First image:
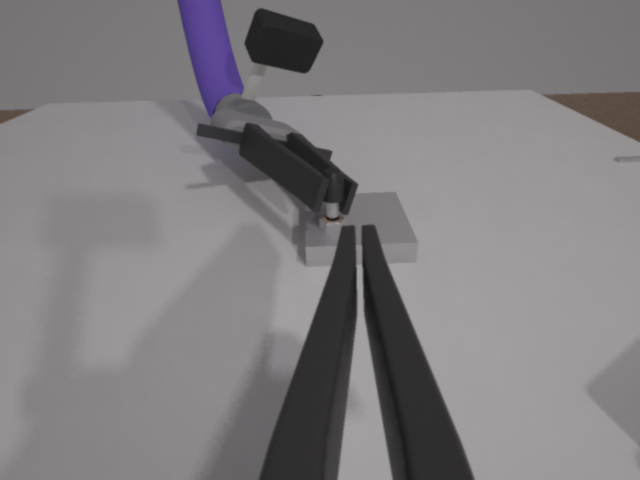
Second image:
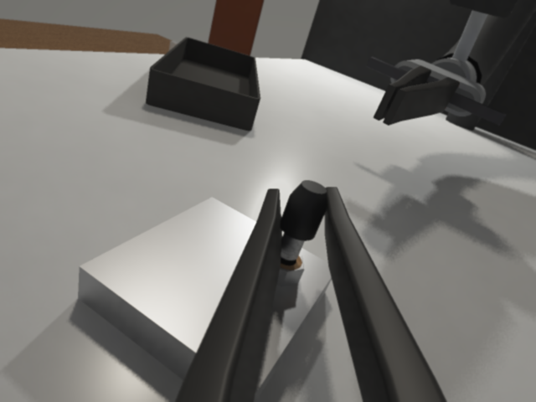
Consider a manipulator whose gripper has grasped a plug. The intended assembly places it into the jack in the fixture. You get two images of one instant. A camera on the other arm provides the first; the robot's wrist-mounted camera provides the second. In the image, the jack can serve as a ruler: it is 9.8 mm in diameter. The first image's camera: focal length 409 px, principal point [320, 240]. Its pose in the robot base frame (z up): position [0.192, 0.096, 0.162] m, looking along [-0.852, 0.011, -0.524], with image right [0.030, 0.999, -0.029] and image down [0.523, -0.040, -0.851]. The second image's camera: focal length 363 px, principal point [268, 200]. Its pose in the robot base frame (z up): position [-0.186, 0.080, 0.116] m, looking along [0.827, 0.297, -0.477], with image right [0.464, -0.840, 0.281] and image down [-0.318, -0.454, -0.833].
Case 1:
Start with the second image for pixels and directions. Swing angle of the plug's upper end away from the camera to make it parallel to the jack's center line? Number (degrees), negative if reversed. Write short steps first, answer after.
Bottom at [286, 255]
30 mm back along its center line: [310, 196]
If it were straight, that would be at [310, 196]
The difference has a component of 0.4 px away from the camera
At about 1.11 px/mm, that's 0.4 / 1.11 = 0.4 mm
Its upper end leans asin(0.4 / 30) = 1° that way, so its bottom points toward the camera
Final answer: -1
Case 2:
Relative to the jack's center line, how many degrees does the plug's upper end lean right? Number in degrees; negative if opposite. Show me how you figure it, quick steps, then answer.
Bottom at [286, 255]
30 mm back along its center line: [310, 196]
If it were straight, that would be at [310, 196]
The difference has a component of 0.2 px left
At about 2.6 px/mm, that's 0.2 / 2.6 = 0.1 mm
Its upper end leans asin(0.1 / 30) = 0° that way
Final answer: 0
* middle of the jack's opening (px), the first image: [332, 218]
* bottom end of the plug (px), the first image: [332, 216]
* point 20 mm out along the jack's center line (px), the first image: [332, 192]
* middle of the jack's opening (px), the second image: [285, 258]
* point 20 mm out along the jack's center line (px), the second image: [300, 220]
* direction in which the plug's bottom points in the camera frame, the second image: [-0.28, 0.84, 0.47]
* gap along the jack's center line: 1.5 mm
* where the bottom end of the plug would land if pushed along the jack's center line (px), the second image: [285, 258]
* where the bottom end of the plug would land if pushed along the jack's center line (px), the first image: [332, 218]
